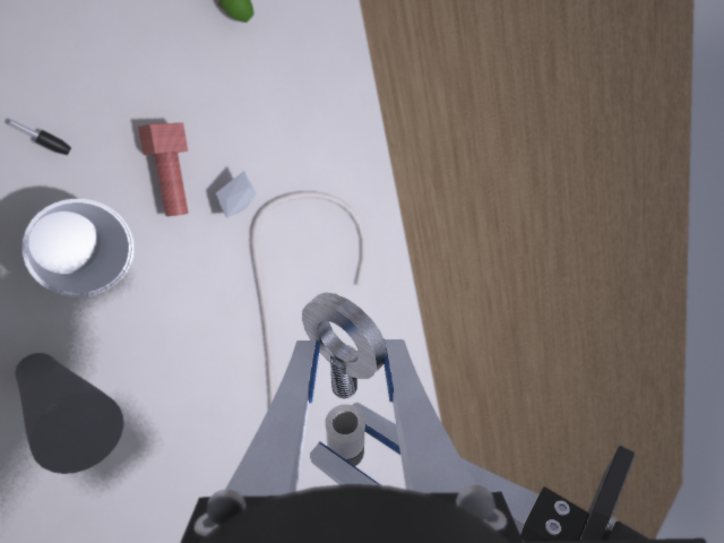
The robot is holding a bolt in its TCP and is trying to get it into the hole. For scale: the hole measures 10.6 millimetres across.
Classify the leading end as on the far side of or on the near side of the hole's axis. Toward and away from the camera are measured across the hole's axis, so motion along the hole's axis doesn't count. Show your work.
Leading end at [344, 387], hole at [345, 422]
Gap along the axis ≈ 19.2 mm
Pushed straight in, it lands at [345, 413]
Its miss has a component of 9.1 px to the far side
Scale that way ≈ 2.24 px/mm
Offset = 9.1 / 2.24 = 4.1 mm
Final answer: far side
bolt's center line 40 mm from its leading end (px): [342, 321]
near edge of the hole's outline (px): [345, 434]
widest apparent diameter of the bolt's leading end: 25 px
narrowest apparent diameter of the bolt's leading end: 22 px
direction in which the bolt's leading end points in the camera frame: [-0.01, 0.71, 0.70]
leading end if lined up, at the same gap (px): [344, 397]
